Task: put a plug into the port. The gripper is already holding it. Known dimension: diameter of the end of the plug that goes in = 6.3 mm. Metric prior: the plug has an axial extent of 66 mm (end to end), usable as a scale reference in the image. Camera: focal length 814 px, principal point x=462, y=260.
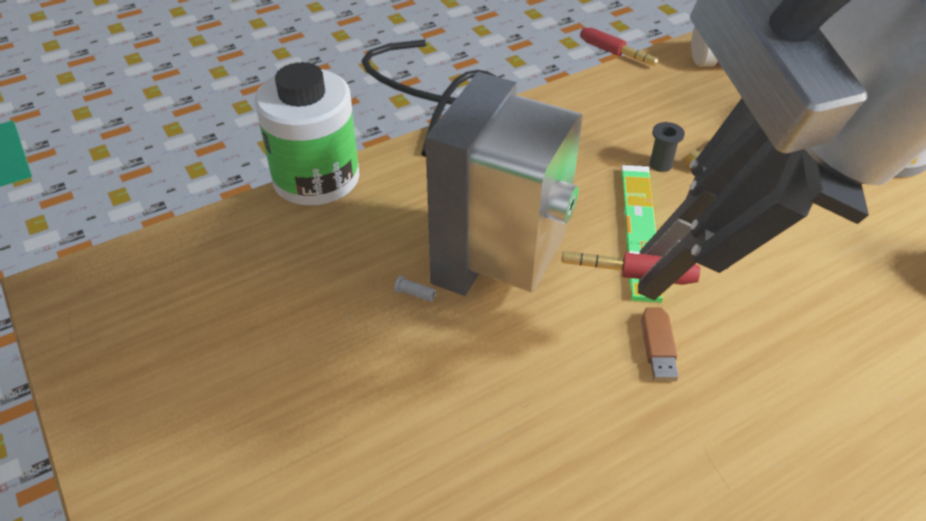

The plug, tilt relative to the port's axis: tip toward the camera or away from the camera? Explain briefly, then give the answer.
If it were straight, the plug would be seen about 80° from end-on
It's seen about 90° from end-on
Its tail end leans 90 - 80 = 10° away from the camera, so its tip points toward the camera
=> Toward
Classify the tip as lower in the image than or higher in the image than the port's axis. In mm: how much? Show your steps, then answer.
Tip at x=561, y=256, port at x=571, y=205
Gap along the axis ≈ 4.4 mm
Pushed straight in, it lands at x=553, y=253
Its miss has a component of 52.0 px down in the image
Scale that way ≈ 2.05 px/mm
Offset = 52.0 / 2.05 = 25.4 mm
=> Lower, 25.4 mm
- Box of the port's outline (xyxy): [569, 198, 574, 211]
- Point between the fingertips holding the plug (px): x=646, y=275
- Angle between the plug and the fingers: 67°
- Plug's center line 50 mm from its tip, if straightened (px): x=661, y=290
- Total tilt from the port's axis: 15°
